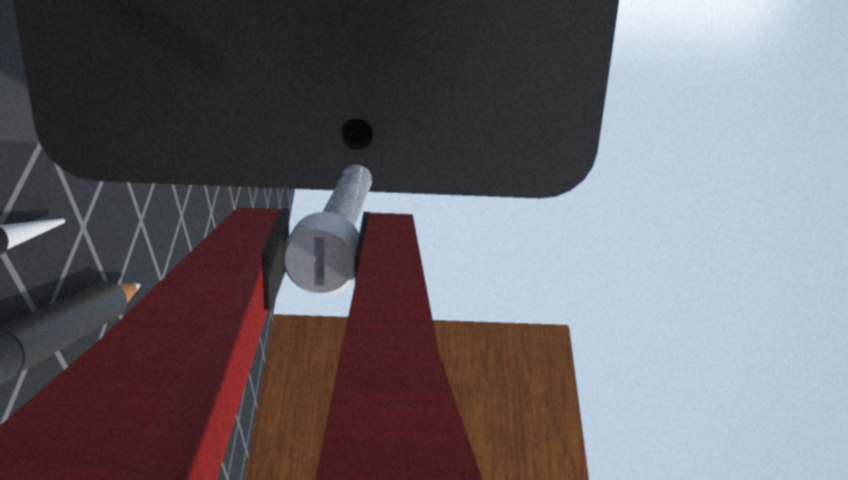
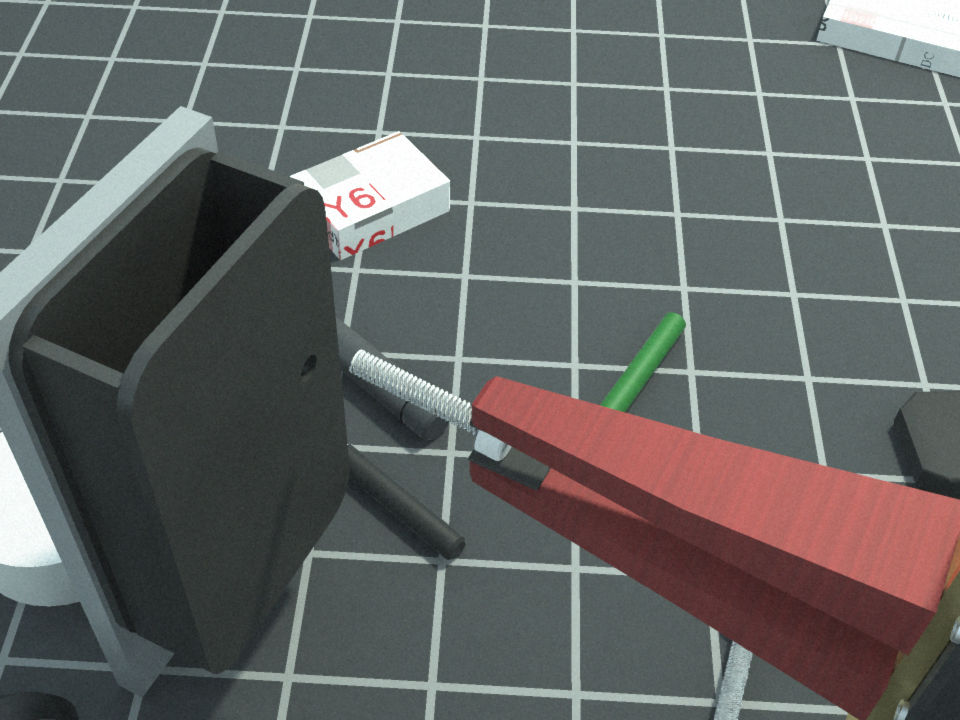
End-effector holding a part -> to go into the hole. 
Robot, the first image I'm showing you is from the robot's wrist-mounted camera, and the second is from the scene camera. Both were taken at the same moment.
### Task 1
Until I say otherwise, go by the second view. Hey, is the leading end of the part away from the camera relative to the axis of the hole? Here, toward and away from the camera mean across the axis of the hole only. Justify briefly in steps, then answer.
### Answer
The second view: leading end at (356, 361), hole at (308, 368)
The first view: leading end at (356, 178), hole at (356, 134)
Let g be the gap along the axis, d the offset away from the second view's camera, and s the offset downward in the second view
s ≈ -5.5 mm
In the second view it looks 9.0 mm out along the axis: 0.92 g + 0.39 d = 9.0
In the first view it looks 2.1 mm across the axis (right is positive): -0.67 d - 0.74 s = 2.1
Solving: g = 8.5 mm, d = 2.9 mm
=> Yes

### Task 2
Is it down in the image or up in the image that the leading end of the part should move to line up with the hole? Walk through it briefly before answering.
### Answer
Leading end at (356, 361), hole at (308, 368)
Gap along the axis ≈ 8.6 mm
Pushed straight in, it lands at (322, 347)
Its miss has a component of 24.5 px up in the image
Scale that way ≈ 4.48 px/mm
Offset = 24.5 / 4.48 = 5.5 mm
=> Down

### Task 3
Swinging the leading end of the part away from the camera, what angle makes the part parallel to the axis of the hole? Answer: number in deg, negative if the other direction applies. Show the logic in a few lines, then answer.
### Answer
Leading end at (356, 361)
20 mm back along its center line: (433, 399)
If it were straight, that would be at (435, 393)
The difference has a component of 0.7 px away from the camera
At about 1.33 px/mm, that's 0.7 / 1.33 = 0.5 mm
Its rear end leans asin(0.5 / 20) = 1° that way, so its leading end points toward the camera
=> 1

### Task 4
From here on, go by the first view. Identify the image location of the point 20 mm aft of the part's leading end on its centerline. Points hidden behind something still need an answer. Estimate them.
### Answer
(340, 215)

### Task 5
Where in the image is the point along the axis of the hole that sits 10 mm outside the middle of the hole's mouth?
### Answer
(352, 150)

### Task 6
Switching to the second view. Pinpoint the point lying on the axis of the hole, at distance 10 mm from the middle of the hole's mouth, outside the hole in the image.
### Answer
(347, 384)

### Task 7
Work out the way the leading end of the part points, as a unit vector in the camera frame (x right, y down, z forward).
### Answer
[-0.87, -0.42, 0.24]

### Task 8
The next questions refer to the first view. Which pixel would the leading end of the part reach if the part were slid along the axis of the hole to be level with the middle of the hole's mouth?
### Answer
(360, 163)

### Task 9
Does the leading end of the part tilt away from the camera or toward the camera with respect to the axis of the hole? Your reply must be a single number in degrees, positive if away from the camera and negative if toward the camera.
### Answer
2

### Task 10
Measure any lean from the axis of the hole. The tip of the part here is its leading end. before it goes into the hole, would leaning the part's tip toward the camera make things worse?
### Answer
no
